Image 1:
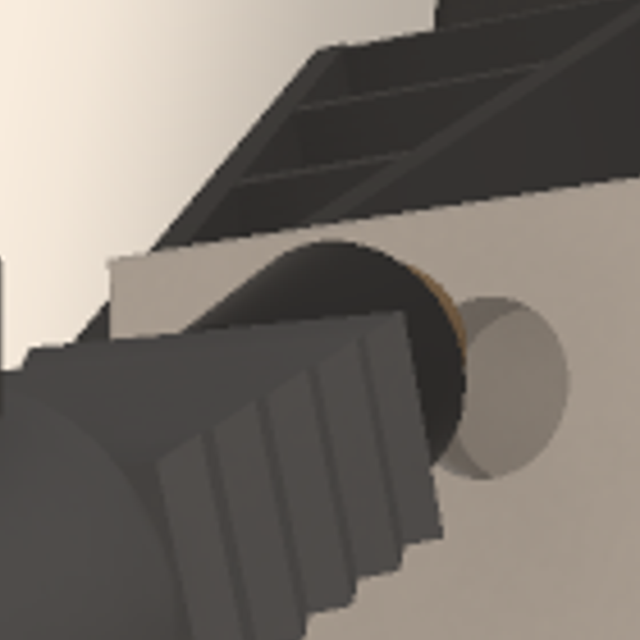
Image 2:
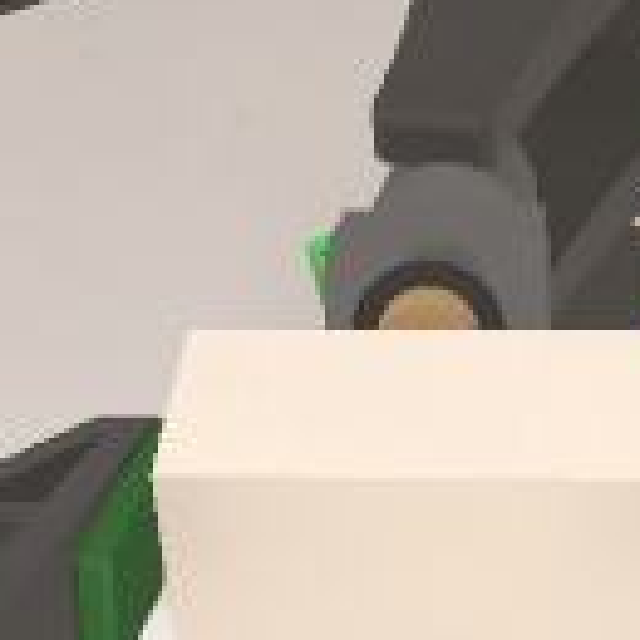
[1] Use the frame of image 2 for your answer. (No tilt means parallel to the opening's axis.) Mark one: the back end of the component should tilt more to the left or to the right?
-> left

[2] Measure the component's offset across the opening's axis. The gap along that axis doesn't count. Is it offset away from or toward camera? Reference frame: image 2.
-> Toward

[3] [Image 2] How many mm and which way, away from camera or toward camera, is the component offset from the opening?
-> 2 mm toward the camera.

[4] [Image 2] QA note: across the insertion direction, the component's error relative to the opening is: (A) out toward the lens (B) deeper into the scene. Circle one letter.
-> A

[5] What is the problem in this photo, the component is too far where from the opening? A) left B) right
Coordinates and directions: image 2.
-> B

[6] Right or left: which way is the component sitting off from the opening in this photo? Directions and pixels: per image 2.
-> right

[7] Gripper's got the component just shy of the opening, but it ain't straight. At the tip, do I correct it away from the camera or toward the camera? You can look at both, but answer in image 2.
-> Away

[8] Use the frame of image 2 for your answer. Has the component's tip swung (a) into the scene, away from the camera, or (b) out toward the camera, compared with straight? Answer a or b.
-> b
